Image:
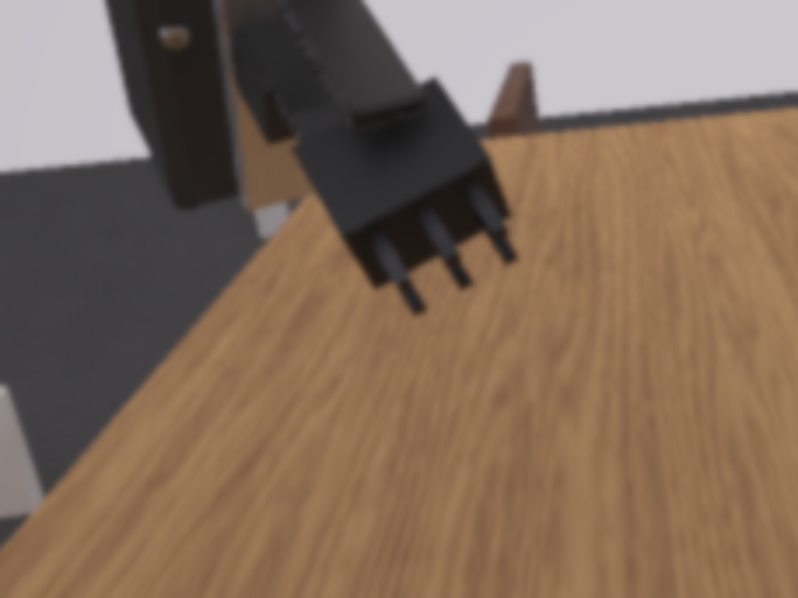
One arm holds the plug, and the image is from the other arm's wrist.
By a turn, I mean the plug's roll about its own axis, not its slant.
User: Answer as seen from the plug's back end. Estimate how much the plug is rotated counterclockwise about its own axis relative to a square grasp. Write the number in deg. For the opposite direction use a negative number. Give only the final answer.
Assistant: -19

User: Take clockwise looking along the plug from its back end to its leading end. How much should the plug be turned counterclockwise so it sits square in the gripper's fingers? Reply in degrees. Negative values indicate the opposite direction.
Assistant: 19

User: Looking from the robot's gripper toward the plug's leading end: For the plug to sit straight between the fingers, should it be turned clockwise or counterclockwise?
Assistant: Counterclockwise
